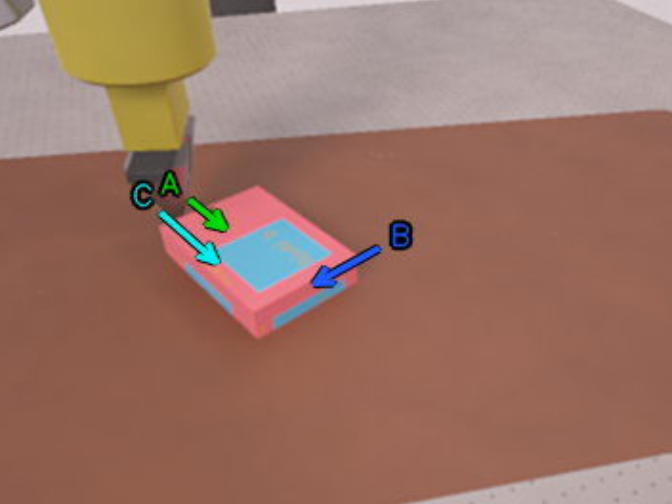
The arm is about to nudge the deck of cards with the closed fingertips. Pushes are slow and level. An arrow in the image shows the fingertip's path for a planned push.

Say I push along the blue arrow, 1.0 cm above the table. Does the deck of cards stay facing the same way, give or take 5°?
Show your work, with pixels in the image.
The push goes from [377, 249] to [315, 283].
In the image, it goes mostly left.
The center of mass is at [257, 254].
The push's line passes below the center of mass.
Pushing left, below the center of mass, turns it clockwise.
Answer: No
